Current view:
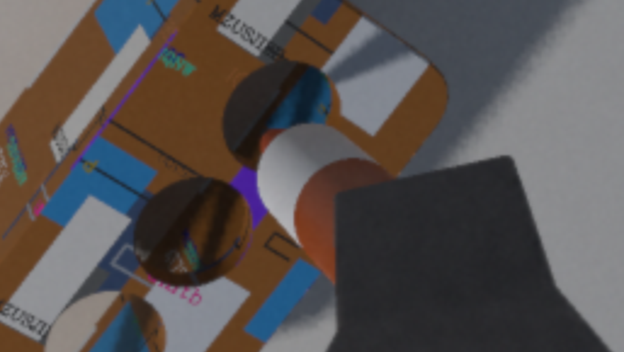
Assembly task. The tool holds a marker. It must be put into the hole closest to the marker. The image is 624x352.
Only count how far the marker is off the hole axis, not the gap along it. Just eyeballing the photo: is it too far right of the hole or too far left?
It's too far left.
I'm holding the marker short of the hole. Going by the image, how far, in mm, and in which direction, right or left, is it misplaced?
4 mm, left
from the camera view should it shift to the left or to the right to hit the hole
to the right
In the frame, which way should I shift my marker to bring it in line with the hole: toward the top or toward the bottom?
bottom
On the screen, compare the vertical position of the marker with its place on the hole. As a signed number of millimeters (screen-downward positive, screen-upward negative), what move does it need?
+1 mm
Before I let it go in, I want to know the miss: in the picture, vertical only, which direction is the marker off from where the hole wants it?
Up
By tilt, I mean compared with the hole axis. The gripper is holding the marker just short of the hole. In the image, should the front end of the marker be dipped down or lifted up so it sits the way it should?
up
